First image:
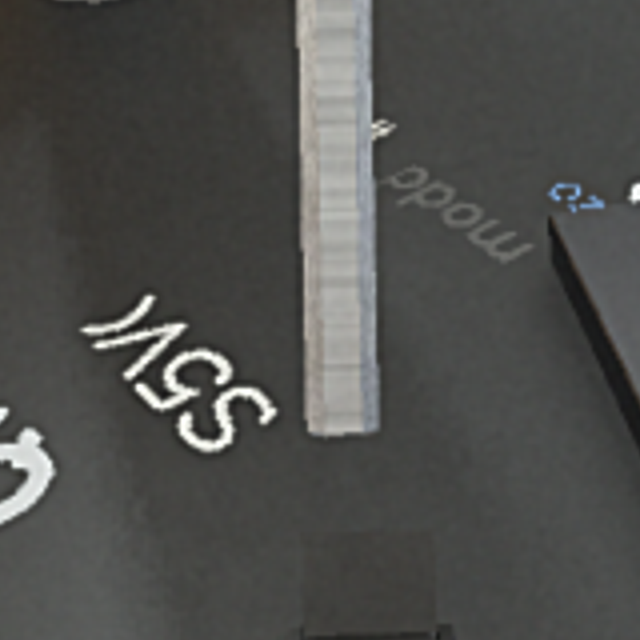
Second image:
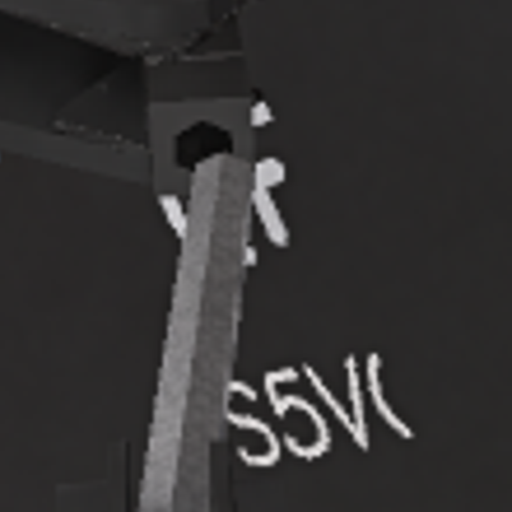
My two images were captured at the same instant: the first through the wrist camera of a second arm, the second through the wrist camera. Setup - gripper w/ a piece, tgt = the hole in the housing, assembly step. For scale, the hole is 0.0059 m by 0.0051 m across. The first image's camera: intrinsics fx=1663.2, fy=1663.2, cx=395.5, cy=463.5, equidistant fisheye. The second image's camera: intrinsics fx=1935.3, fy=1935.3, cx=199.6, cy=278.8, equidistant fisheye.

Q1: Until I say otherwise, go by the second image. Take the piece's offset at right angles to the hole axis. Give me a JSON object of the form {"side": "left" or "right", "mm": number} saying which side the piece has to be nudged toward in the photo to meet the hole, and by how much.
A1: {"side": "left", "mm": 1.5}

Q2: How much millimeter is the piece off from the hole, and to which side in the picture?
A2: 1.5 mm to the right

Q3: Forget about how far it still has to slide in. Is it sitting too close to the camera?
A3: Yes

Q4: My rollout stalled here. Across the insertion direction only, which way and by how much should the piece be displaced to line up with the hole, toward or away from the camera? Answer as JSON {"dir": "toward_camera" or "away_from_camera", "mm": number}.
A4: {"dir": "away_from_camera", "mm": 1.5}

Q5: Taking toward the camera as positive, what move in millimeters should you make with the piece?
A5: -1.5 mm

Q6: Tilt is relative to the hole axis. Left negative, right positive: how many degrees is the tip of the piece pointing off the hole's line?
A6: 9°

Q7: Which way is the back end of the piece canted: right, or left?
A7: It's canted left.
